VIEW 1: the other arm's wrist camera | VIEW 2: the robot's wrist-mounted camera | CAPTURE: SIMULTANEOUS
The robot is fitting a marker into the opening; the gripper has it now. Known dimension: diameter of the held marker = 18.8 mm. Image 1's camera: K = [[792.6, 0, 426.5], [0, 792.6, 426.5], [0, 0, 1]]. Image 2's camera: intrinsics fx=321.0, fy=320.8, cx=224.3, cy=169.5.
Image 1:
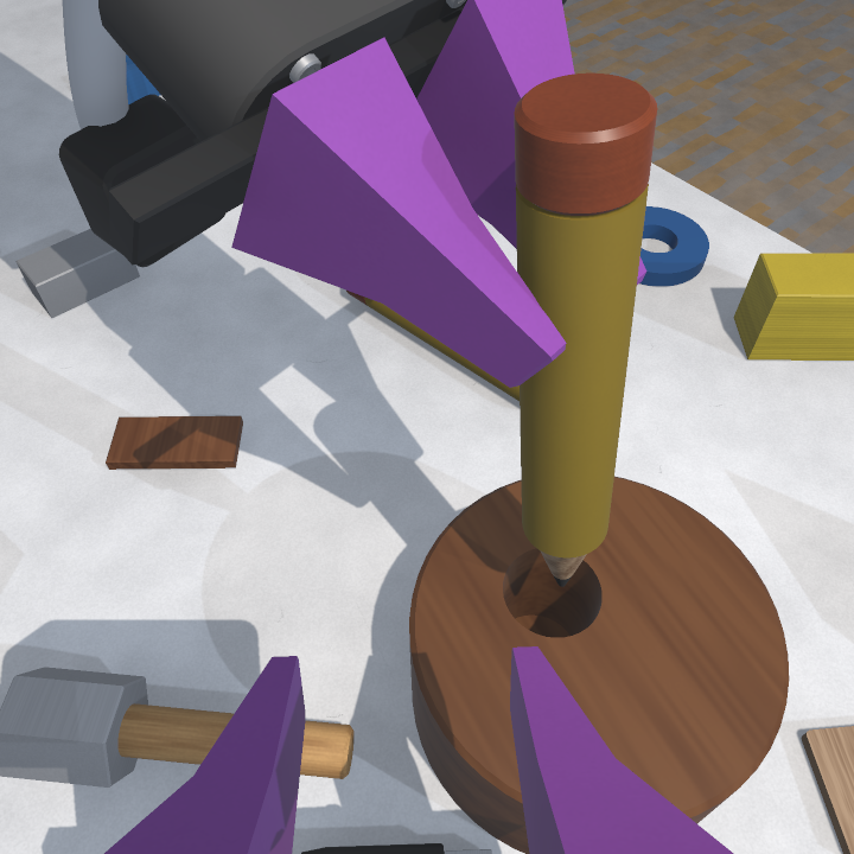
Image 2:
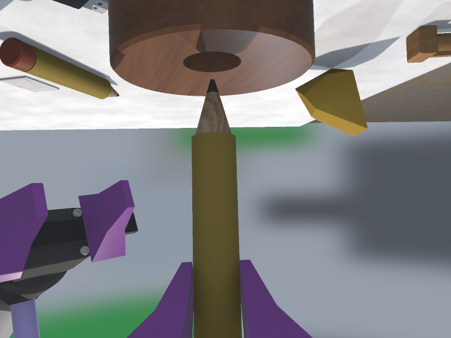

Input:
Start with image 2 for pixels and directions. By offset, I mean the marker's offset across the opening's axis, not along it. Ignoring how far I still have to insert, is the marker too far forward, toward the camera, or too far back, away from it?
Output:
It's too far back.
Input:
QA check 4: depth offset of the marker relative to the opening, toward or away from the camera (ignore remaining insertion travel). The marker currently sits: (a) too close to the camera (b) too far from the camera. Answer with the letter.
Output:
b
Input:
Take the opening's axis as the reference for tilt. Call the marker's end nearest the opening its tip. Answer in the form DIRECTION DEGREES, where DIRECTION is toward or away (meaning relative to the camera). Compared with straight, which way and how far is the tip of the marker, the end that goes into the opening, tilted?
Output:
away 7.0
